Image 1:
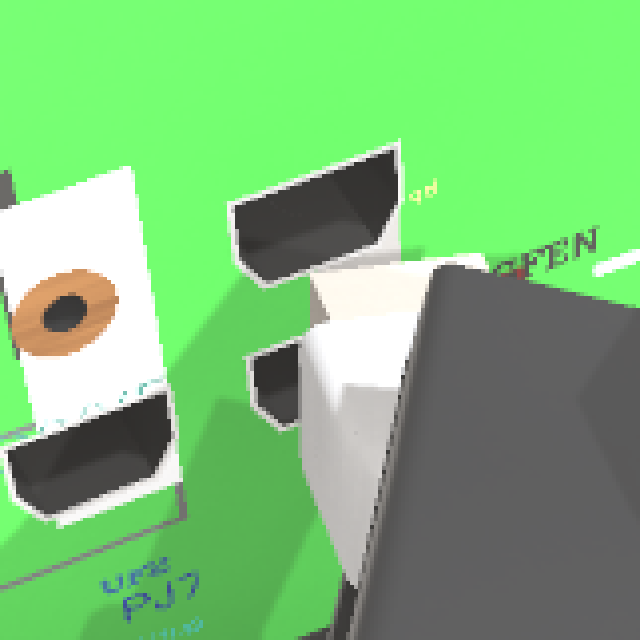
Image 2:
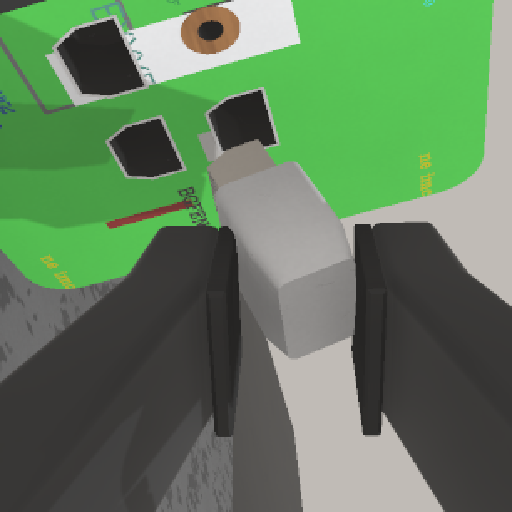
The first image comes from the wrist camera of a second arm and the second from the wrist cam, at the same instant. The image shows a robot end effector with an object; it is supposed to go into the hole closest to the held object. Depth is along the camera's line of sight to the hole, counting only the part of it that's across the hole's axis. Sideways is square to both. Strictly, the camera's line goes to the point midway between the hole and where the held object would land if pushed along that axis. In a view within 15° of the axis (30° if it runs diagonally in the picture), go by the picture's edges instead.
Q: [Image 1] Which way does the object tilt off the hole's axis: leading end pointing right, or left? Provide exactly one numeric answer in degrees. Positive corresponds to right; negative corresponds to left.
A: 4
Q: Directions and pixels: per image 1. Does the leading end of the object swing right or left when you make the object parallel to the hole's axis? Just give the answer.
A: left
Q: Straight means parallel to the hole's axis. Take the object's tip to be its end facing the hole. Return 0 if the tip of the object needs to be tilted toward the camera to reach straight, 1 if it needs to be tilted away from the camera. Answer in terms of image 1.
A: 0
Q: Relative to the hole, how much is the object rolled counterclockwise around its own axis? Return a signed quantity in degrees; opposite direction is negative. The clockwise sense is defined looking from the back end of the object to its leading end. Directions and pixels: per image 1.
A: -8
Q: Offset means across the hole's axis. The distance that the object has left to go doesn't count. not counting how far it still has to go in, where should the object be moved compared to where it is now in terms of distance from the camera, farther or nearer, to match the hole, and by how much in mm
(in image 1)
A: nearer, 3.5 mm
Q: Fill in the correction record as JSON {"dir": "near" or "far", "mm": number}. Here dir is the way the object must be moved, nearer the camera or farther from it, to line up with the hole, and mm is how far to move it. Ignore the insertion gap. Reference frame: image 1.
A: {"dir": "near", "mm": 3.5}
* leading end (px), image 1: (394, 312)
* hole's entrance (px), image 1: (318, 220)
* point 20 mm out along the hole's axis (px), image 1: (430, 387)
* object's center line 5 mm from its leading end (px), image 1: (410, 345)
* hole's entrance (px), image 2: (242, 125)
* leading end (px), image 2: (236, 179)
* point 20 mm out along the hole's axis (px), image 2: (263, 221)
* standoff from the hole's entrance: 9.2 mm
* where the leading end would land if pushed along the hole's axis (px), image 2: (228, 137)
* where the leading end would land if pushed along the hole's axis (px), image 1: (344, 239)
